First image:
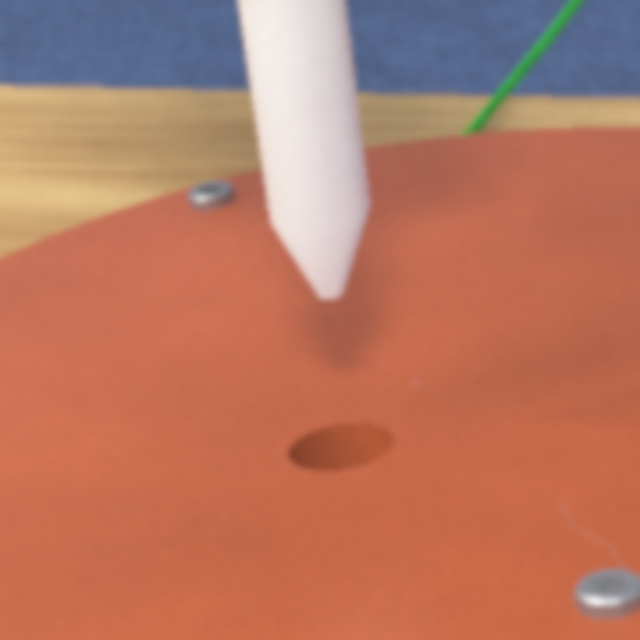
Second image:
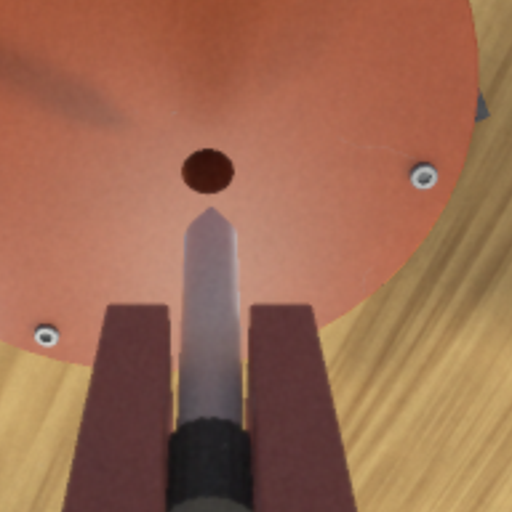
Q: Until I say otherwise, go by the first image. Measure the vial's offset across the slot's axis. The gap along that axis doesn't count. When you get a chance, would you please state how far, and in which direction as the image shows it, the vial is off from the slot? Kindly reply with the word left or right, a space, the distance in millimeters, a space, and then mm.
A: right 1 mm

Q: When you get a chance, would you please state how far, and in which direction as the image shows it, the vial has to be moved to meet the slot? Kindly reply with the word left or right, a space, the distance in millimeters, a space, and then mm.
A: left 1 mm

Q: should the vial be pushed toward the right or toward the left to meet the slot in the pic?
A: toward the left
